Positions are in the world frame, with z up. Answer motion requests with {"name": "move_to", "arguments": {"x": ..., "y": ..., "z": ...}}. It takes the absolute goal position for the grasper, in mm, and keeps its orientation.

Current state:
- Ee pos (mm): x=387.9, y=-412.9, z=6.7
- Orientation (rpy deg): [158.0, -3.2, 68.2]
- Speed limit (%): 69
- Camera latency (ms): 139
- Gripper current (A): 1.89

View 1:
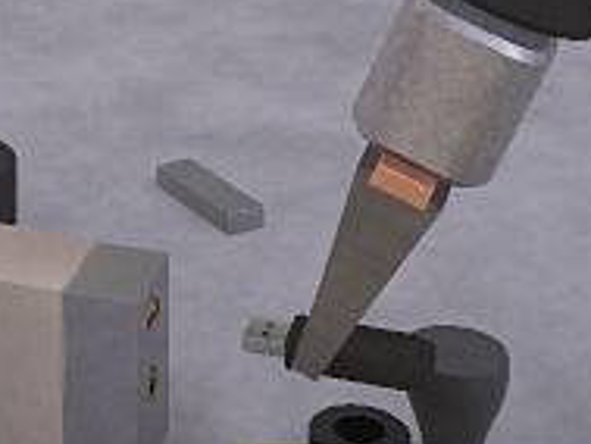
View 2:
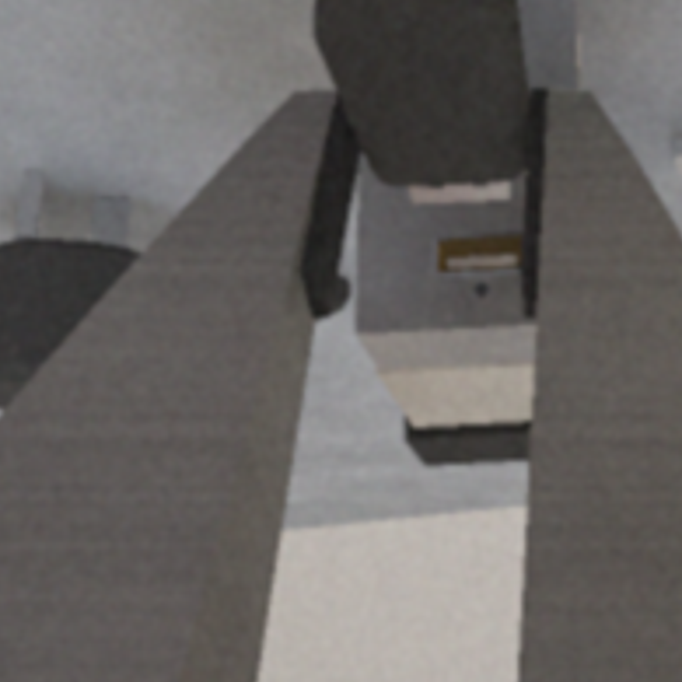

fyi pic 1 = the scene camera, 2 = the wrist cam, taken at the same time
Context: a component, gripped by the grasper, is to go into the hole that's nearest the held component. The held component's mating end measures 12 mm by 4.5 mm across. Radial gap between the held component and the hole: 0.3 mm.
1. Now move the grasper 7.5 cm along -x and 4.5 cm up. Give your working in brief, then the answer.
Now at x=387.9, y=-412.9, z=6.7
Move by x=-75.0, y=0.0, z=45.0
x: 387.9 - 75.0 = 312.9
y: -412.9 + 0.0 = -412.9
z: 6.7 + 45.0 = 51.7
Answer: {"name": "move_to", "arguments": {"x": 312.9, "y": -412.9, "z": 51.7}}
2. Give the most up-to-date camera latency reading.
139 ms
